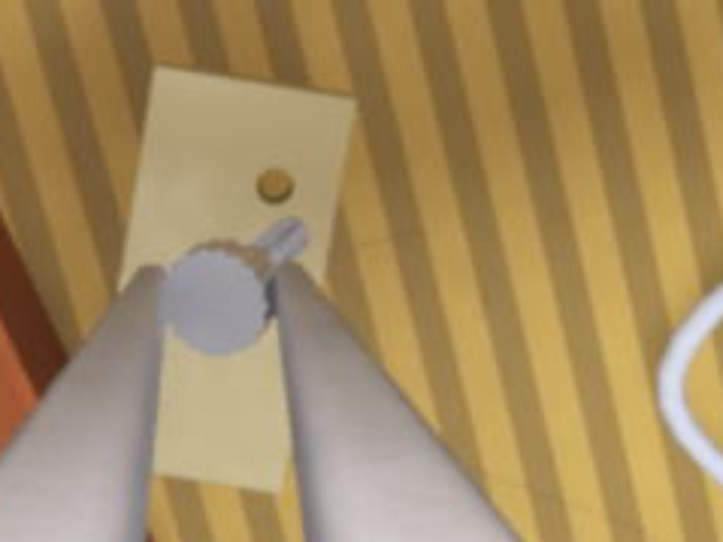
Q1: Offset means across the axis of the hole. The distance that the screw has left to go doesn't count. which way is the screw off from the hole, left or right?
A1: right

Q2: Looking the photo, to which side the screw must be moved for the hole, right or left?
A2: Left

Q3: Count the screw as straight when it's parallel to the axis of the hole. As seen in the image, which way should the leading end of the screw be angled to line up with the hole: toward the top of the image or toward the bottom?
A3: bottom

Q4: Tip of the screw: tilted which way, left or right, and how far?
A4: 19° to the right

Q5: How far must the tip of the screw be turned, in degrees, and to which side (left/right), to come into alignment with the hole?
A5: 19 degrees, left
